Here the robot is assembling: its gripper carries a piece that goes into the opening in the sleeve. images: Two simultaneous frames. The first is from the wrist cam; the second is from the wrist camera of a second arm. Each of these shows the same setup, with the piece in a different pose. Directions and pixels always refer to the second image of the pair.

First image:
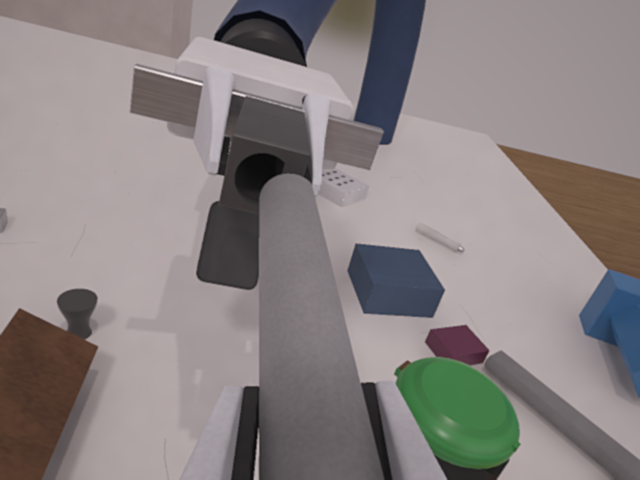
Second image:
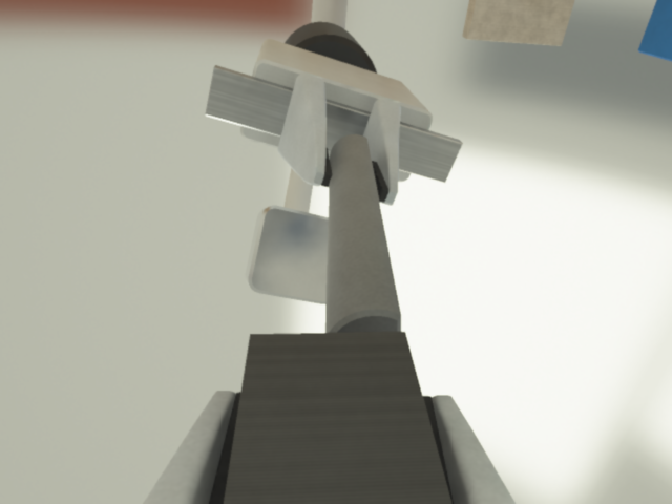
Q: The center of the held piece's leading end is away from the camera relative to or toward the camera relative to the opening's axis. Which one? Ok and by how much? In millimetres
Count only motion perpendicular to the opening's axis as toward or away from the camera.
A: toward, 0.4 mm
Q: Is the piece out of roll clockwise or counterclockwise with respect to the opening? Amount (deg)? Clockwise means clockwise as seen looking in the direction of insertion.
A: clockwise, 4°
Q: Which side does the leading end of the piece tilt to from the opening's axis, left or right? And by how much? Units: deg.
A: left, 3°
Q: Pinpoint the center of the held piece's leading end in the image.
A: [373, 351]
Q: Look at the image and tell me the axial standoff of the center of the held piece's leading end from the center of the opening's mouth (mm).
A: 6.7 mm

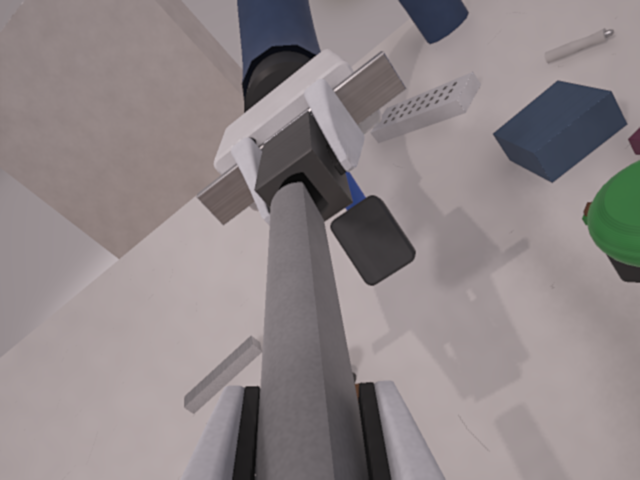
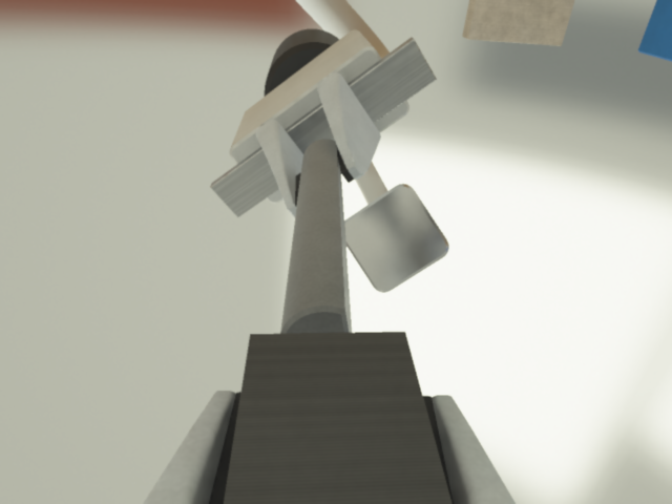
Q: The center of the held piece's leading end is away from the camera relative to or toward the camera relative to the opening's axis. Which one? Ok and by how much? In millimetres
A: away, 2.7 mm
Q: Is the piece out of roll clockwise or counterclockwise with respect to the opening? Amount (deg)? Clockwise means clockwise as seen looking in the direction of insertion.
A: clockwise, 9°
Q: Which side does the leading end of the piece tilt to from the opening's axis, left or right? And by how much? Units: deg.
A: left, 2°
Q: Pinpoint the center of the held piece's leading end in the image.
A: [324, 345]
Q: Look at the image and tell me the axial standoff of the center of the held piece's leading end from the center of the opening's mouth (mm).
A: 13.5 mm

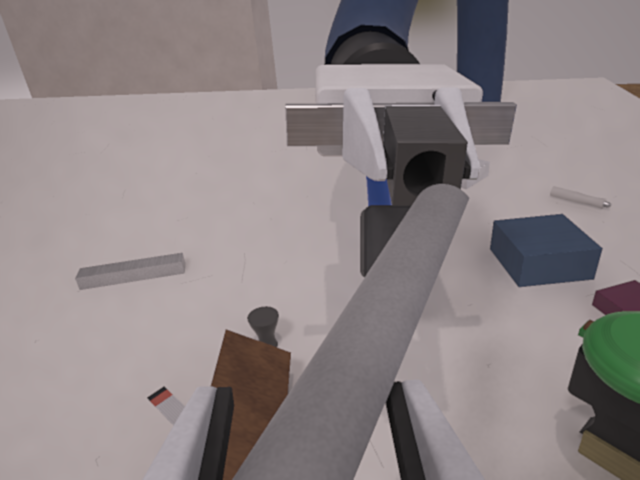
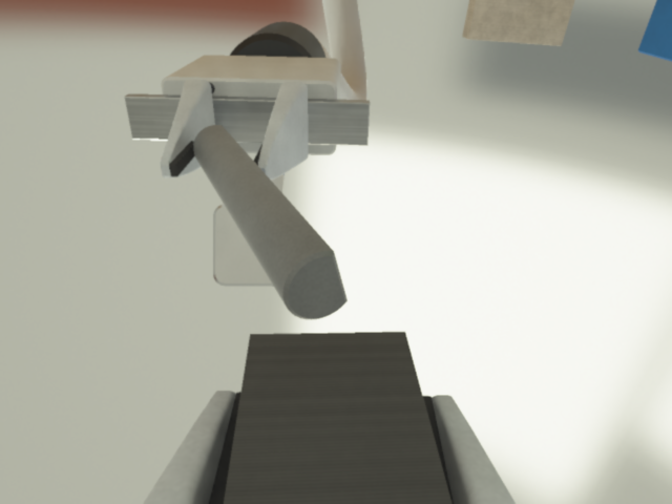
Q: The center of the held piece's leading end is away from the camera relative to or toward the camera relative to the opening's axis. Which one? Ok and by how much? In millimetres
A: 0.0 mm
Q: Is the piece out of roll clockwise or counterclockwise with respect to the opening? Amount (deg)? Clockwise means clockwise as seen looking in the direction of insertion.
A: clockwise, 15°
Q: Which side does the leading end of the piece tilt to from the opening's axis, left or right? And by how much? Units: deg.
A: right, 21°
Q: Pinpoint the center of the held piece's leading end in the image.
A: [322, 288]
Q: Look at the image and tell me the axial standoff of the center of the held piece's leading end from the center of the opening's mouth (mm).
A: 28.4 mm

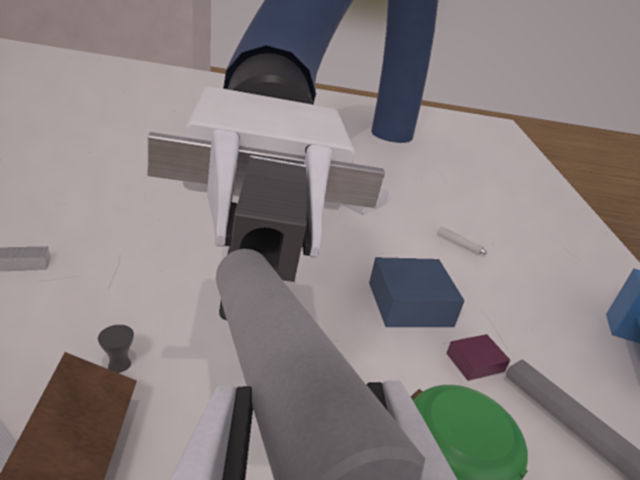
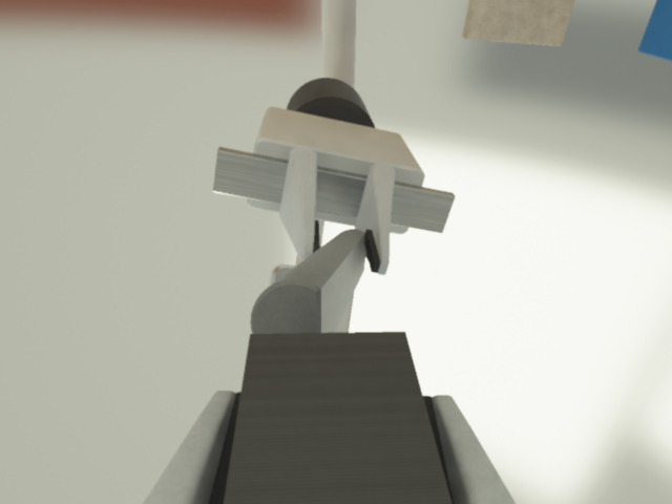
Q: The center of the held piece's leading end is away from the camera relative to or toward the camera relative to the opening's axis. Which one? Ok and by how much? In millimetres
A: toward, 1.8 mm
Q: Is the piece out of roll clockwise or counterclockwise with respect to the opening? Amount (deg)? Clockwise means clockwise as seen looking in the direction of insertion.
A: clockwise, 1°
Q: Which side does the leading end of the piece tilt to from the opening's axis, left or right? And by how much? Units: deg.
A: left, 11°
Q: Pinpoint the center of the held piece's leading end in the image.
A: [294, 325]
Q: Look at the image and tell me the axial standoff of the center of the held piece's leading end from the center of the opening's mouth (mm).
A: 13.7 mm

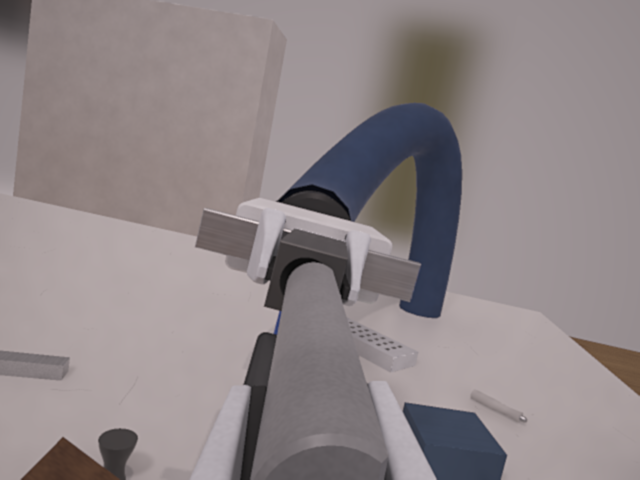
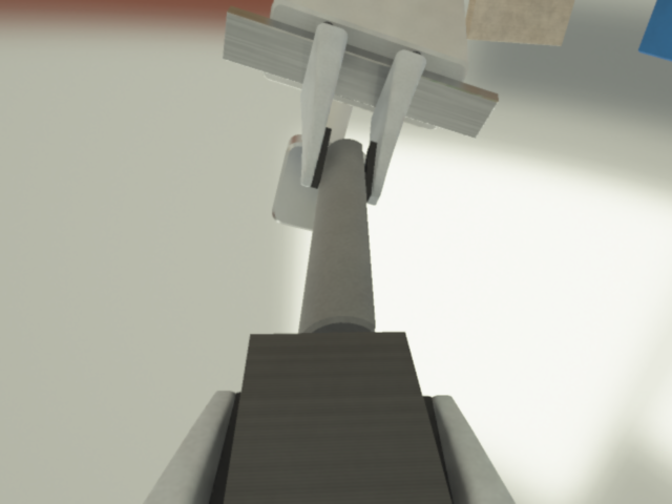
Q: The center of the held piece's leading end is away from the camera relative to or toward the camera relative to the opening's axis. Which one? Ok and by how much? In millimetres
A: away, 0.7 mm
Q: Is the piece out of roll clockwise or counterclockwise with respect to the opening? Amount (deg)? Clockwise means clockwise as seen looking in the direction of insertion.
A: counterclockwise, 4°
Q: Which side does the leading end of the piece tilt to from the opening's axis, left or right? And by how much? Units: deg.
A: left, 4°
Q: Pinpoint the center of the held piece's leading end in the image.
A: [343, 357]
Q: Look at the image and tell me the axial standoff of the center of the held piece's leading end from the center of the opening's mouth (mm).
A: 7.5 mm
